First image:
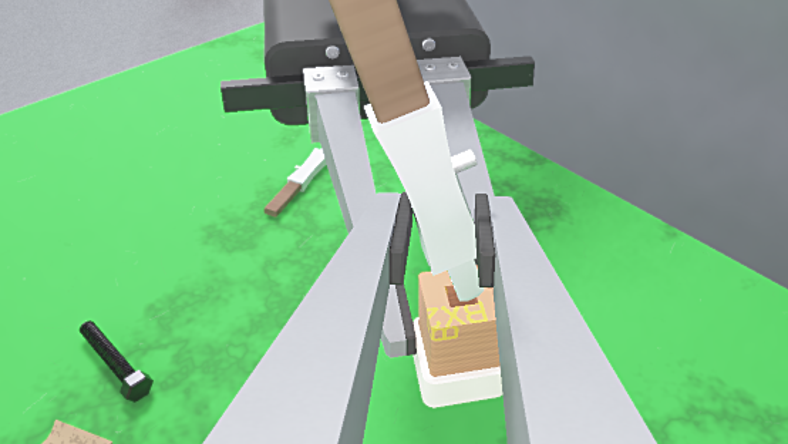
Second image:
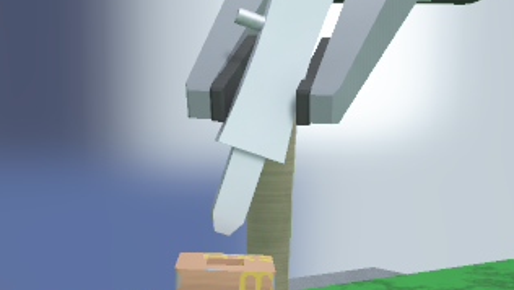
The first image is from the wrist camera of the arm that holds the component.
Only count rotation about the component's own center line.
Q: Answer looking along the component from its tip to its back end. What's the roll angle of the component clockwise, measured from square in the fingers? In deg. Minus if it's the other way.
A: +19

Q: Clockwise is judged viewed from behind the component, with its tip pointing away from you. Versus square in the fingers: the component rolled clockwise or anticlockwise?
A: Anticlockwise
